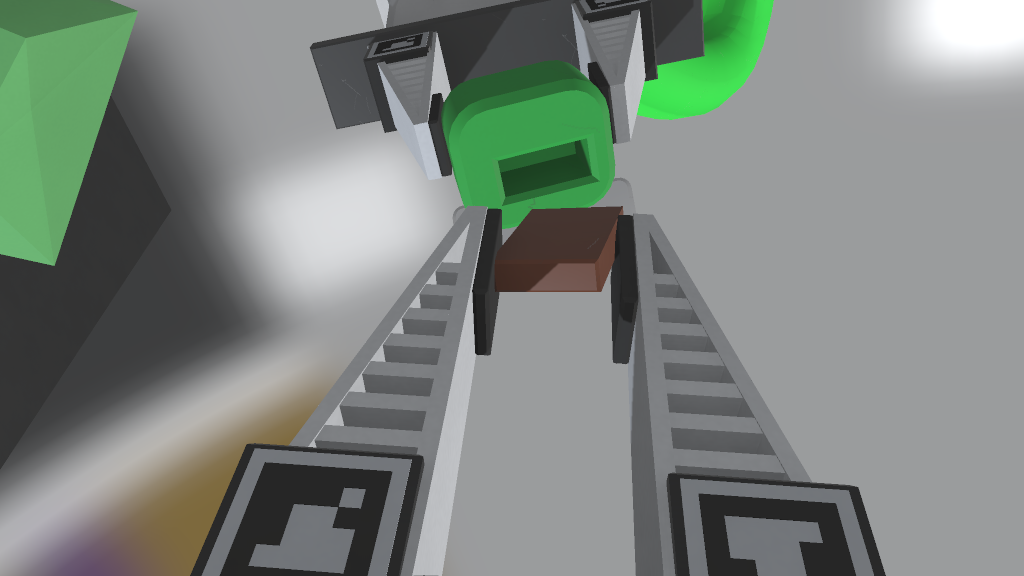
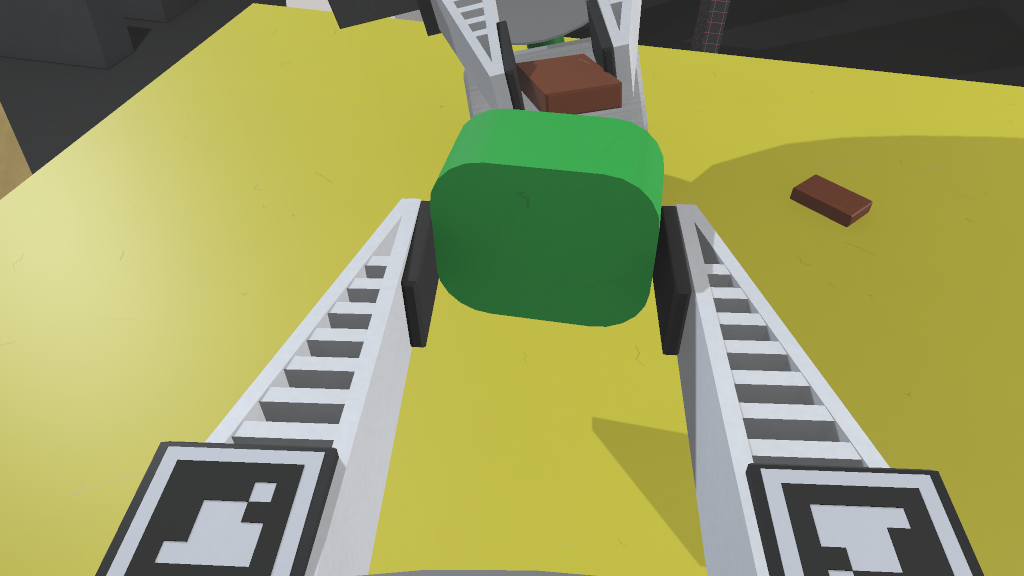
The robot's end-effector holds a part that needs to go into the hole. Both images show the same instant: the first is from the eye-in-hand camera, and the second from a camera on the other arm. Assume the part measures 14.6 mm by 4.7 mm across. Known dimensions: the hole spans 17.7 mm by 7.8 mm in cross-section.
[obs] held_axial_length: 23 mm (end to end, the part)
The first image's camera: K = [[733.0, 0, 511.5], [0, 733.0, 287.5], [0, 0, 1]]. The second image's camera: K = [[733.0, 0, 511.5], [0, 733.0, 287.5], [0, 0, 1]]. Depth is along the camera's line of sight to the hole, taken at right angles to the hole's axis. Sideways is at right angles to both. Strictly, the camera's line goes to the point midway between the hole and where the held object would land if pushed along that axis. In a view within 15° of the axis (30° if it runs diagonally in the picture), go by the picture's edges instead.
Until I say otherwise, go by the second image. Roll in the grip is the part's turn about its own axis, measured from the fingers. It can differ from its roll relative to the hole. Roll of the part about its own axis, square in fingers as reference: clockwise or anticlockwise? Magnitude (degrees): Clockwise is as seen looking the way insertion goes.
Anticlockwise, 9°
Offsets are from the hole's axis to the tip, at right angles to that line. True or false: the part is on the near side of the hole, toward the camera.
False
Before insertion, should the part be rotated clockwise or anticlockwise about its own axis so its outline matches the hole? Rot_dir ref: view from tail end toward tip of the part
Anticlockwise
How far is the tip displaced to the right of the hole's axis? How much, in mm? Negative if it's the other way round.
-0.4
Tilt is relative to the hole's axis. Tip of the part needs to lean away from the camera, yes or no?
Yes
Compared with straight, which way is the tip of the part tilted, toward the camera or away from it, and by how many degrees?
Toward the camera, 15°
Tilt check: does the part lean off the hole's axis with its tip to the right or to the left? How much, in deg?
Right, 23°
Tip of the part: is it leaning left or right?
Right.
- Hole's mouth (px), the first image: (547, 170)
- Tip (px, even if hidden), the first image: (578, 220)
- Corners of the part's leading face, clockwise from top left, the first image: (535, 210), (620, 208), (622, 231), (537, 233)
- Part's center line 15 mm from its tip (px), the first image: (557, 255)
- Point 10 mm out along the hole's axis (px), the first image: (559, 190)
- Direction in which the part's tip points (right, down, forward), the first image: [0.28, -0.40, 0.87]
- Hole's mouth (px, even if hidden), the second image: (569, 174)
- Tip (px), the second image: (584, 101)
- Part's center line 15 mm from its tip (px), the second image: (560, 79)
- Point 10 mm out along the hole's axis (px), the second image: (577, 140)
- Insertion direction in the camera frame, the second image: [-0.19, 0.66, -0.73]
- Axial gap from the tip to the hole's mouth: 27.8 mm
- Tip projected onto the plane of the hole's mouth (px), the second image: (563, 187)
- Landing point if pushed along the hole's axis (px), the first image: (540, 159)
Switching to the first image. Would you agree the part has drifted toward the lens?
Yes
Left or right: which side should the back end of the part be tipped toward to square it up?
Right
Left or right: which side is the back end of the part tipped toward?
Left
